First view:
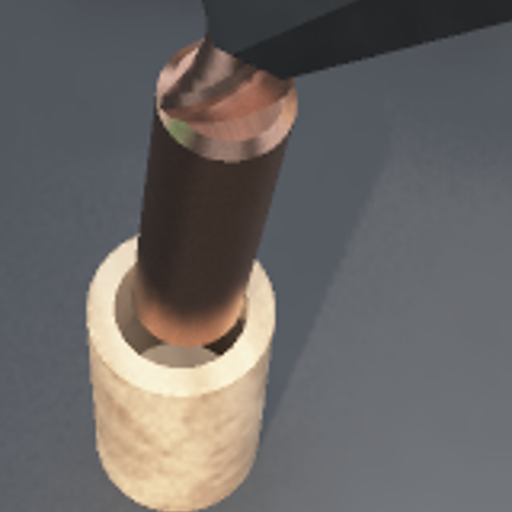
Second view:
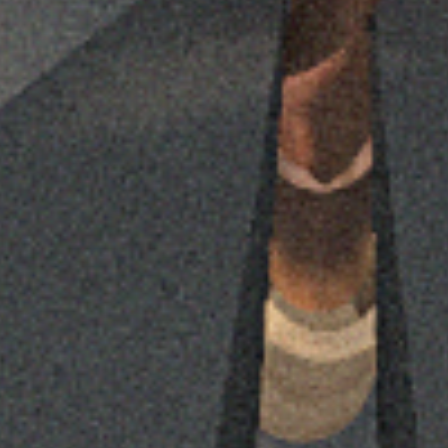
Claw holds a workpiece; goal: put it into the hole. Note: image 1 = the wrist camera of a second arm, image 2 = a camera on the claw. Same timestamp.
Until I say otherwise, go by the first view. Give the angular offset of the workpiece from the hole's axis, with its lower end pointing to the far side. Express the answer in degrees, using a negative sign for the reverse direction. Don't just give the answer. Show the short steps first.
Lower end at (186, 298)
30 mm back along its center line: (217, 143)
If it were straight, that would be at (192, 120)
The difference has a component of 21.3 px to the near side
At about 11.26 px/mm, that's 21.3 / 11.26 = 1.9 mm
Its rear end leans asin(1.9 / 30) = 4° that way, so its lower end points to the far side
Answer: 4
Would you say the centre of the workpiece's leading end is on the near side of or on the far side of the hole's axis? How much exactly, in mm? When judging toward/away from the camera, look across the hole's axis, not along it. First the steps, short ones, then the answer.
The first view: lower end at (186, 298), hole at (181, 306)
The second view: lower end at (318, 262), hole at (322, 269)
Let g be the gap along the axis, d the offset away from the first view's camera, and s the offset to the right in the first view
s ≈ 0.5 mm
In the first view it looks 0.8 mm out along the axis: 0.44 g + 0.9 d = 0.8
In the second view it looks -0.6 mm across the axis (right is positive): 1.0 d - 0.01 s = -0.6
Solving: g = 3.0 mm, d = -0.6 mm
Answer: Near side, 0.6 mm
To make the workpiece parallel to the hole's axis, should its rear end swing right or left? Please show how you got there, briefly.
Lower end at (186, 298)
30 mm back along its center line: (217, 143)
If it were straight, that would be at (192, 120)
The difference has a component of 25.9 px right
At about 13.31 px/mm, that's 25.9 / 13.31 = 1.9 mm
Its rear end leans asin(1.9 / 30) = 4° that way, so its lower end points left
Answer: Left
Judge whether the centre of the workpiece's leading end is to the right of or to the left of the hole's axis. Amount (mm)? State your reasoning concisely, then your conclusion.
Lower end at (186, 298), hole at (181, 306)
Gap along the axis ≈ 2.9 mm
Pushed straight in, it lands at (186, 312)
Its miss has a component of 5.5 px right
Scale that way ≈ 10.84 px/mm
Offset = 5.5 / 10.84 = 0.5 mm
Answer: Right, 0.5 mm
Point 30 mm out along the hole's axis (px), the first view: (185, 134)
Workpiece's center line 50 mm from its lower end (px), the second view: (322, 65)
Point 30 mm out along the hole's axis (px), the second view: (351, 152)
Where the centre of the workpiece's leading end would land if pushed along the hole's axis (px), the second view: (316, 272)
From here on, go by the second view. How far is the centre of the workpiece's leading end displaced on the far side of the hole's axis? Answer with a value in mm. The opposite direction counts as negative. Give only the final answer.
-0.5
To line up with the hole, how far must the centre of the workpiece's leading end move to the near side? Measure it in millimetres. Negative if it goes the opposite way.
-0.5
